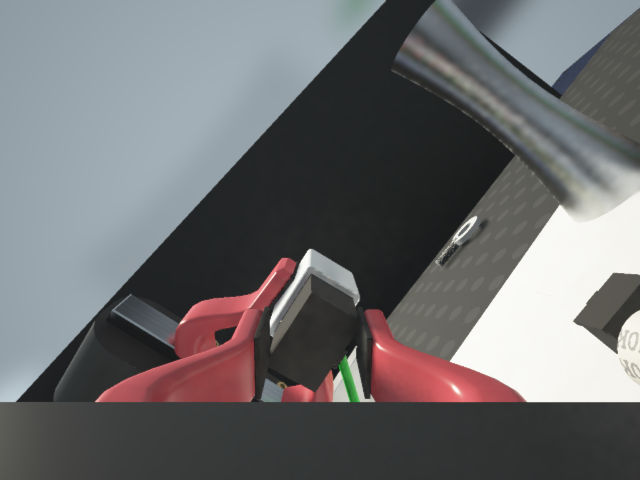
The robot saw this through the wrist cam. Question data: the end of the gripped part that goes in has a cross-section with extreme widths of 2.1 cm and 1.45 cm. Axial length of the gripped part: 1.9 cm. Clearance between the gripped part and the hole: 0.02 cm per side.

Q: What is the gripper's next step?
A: It's lined up and straight, so slide it straight in.
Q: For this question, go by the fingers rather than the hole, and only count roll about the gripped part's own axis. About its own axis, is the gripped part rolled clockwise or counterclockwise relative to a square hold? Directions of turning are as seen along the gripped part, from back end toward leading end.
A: Clockwise
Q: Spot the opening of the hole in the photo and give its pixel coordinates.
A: (313, 315)
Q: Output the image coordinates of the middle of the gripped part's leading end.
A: (313, 315)
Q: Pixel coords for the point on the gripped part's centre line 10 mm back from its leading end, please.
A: (313, 329)
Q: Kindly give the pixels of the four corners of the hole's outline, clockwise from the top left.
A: (311, 273), (353, 298), (315, 355), (273, 331)
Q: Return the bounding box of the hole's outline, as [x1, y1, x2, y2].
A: [273, 273, 353, 355]
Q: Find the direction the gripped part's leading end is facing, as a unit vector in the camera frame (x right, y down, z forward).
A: [-0.01, -0.19, 0.98]
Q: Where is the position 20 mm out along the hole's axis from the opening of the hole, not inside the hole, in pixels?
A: (313, 346)
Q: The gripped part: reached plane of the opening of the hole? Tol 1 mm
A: Yes
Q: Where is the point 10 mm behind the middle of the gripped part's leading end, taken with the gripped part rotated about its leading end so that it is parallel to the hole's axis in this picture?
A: (313, 329)
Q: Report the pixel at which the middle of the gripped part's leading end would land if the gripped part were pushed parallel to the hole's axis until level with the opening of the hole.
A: (313, 315)
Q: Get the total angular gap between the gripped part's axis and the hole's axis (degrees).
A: 0.1
